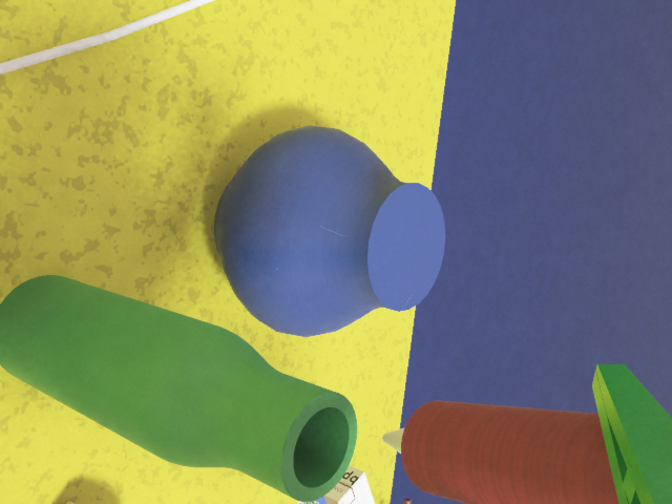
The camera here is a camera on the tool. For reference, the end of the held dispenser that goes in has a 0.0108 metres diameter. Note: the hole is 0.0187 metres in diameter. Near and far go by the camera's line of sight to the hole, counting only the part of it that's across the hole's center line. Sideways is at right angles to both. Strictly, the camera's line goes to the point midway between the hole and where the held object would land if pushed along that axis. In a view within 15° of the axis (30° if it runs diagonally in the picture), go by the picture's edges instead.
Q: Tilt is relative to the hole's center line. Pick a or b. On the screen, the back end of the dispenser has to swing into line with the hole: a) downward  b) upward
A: a
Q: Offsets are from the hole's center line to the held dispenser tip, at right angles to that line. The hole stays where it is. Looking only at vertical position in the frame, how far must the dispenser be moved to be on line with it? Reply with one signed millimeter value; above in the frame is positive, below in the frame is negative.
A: -7.3 mm
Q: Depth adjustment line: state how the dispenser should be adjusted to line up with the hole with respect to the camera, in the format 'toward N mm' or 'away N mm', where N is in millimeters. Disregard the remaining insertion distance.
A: toward 6.9 mm
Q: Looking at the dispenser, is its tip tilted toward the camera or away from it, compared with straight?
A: away
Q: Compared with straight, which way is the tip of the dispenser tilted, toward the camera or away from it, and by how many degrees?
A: Away from the camera, 23°
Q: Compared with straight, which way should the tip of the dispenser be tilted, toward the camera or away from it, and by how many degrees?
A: Toward the camera, 23°
